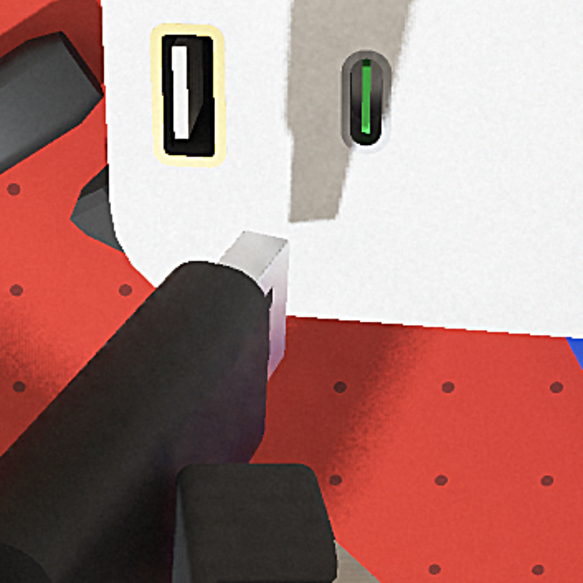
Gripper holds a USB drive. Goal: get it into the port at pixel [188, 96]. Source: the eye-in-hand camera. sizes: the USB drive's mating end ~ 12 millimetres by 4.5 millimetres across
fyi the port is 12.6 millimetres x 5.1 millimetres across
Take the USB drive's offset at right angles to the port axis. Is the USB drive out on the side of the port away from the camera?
Yes
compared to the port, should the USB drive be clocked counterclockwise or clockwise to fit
counterclockwise
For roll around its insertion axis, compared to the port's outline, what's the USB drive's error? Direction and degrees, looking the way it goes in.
Clockwise 3°
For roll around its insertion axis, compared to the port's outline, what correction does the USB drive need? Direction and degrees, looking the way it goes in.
Counterclockwise 3°
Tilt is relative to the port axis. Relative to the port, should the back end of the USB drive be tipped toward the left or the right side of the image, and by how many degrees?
Toward the right side, 14 degrees
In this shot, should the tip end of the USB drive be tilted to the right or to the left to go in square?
It should be tilted to the left.
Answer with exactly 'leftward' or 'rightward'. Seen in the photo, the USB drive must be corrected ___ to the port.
leftward
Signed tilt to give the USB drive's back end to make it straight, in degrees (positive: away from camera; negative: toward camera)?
-3°
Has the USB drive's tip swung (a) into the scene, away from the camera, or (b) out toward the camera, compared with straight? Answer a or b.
b
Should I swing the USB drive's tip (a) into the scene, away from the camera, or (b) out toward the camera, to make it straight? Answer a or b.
a
